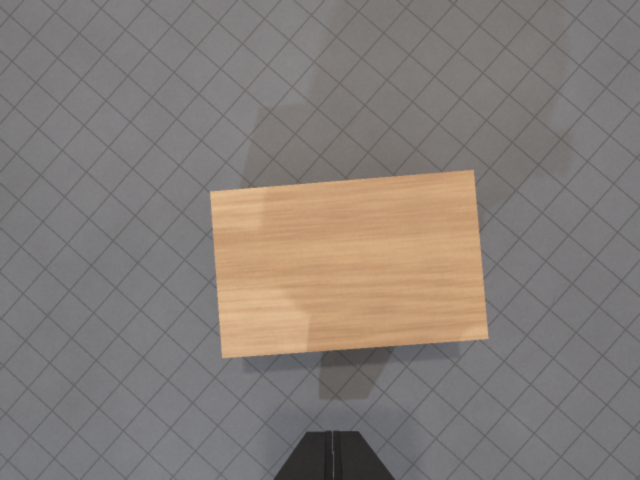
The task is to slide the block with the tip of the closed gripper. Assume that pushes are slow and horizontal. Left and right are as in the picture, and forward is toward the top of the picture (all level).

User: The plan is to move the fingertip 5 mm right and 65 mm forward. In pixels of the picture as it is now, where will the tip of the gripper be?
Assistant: (345, 257)

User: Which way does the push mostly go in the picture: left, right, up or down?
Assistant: up

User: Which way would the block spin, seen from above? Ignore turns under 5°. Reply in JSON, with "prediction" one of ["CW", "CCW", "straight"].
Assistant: {"prediction": "straight"}

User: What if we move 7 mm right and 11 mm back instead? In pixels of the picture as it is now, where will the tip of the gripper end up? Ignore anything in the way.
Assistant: (351, 470)

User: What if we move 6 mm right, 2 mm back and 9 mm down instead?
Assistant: (348, 433)
